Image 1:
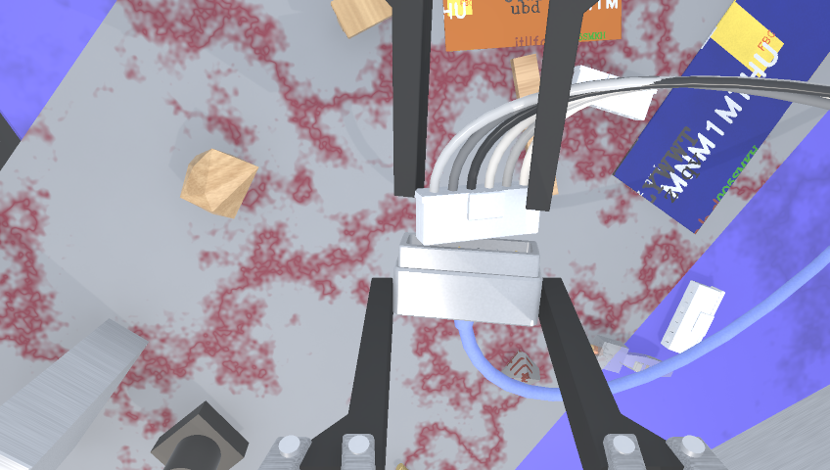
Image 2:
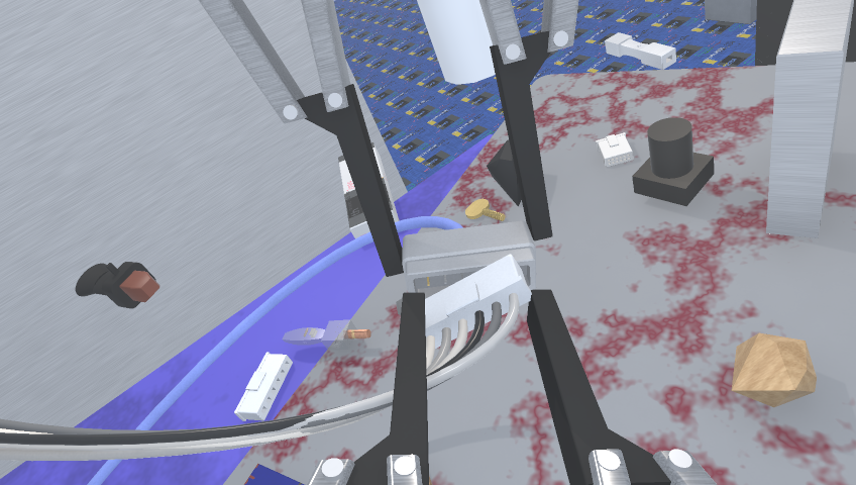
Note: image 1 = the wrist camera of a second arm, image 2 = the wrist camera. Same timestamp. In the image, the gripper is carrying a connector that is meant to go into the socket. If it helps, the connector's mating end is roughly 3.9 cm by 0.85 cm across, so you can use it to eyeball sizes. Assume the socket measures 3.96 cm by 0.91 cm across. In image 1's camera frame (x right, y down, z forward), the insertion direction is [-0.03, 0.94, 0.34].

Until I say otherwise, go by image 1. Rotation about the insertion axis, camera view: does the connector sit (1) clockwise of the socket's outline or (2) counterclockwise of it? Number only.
2
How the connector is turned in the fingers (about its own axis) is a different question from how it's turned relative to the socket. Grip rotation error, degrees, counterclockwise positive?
+31°
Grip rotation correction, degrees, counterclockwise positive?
-31°
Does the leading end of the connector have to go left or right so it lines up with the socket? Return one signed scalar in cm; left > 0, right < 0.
+0.3
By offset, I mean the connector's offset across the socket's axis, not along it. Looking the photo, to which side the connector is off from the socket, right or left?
Right
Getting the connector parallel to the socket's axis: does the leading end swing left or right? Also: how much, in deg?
left, 1 deg
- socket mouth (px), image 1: (469, 243)
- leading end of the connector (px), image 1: (477, 235)
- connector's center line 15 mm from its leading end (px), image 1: (479, 189)
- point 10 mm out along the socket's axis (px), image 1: (471, 213)
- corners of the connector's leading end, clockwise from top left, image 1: (415, 236), (526, 225), (539, 233), (423, 246)
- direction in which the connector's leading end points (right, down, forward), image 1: [-0.01, 0.94, 0.34]
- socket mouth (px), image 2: (472, 282)
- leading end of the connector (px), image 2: (465, 288)
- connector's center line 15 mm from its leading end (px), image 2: (470, 317)
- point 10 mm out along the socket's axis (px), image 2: (475, 300)
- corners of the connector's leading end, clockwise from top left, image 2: (410, 306), (510, 252), (522, 270), (423, 322)
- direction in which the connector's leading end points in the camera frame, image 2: [-0.05, -0.53, 0.85]
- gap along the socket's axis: 0.3 cm
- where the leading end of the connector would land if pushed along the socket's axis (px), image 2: (464, 283)
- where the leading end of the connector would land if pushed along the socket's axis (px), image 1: (477, 243)
